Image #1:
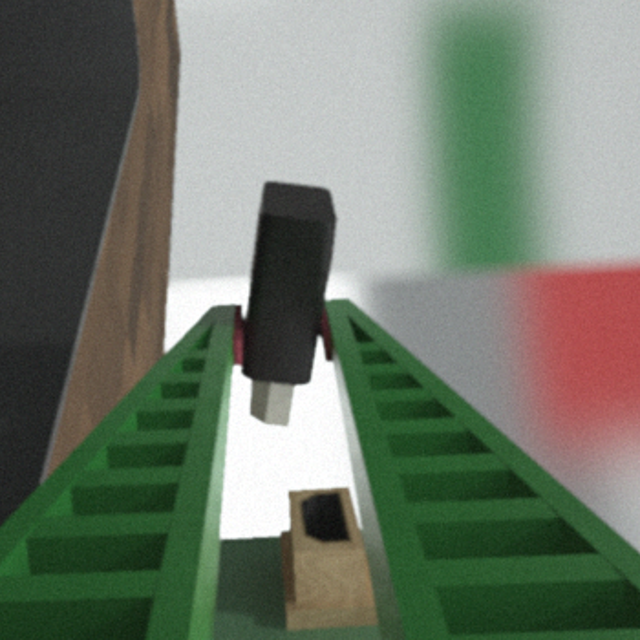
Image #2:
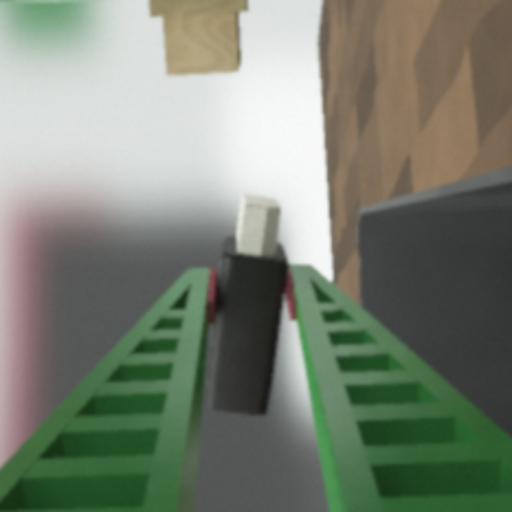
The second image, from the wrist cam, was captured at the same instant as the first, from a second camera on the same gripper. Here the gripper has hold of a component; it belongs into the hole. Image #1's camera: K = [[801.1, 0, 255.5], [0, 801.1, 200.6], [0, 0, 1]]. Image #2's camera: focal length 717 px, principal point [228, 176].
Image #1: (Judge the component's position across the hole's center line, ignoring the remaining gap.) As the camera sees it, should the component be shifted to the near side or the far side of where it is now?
the far side
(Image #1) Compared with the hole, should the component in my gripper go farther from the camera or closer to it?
It should go farther from the camera.
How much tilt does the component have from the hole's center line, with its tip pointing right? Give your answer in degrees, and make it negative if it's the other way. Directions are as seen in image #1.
-10
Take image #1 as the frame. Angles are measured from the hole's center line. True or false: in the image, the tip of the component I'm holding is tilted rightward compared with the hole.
False
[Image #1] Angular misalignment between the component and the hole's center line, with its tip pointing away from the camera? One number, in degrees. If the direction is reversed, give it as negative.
8
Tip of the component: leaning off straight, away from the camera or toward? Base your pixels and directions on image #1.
Away
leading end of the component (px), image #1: [268, 402]
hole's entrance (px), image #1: [323, 516]
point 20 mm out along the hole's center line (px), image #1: [319, 425]
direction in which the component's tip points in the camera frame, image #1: [-0.12, 0.94, 0.32]
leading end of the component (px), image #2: [261, 200]
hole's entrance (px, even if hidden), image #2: [206, 69]
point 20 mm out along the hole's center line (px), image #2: [212, 165]
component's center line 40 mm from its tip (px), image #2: [236, 386]
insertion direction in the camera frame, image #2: [-0.05, -0.97, -0.24]
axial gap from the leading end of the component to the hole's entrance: 27 mm
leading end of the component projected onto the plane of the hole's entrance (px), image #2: [255, 68]
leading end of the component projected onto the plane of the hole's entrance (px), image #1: [275, 528]
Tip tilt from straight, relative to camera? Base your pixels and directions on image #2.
8° away from the camera.
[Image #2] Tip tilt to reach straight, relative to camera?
8° toward the camera.
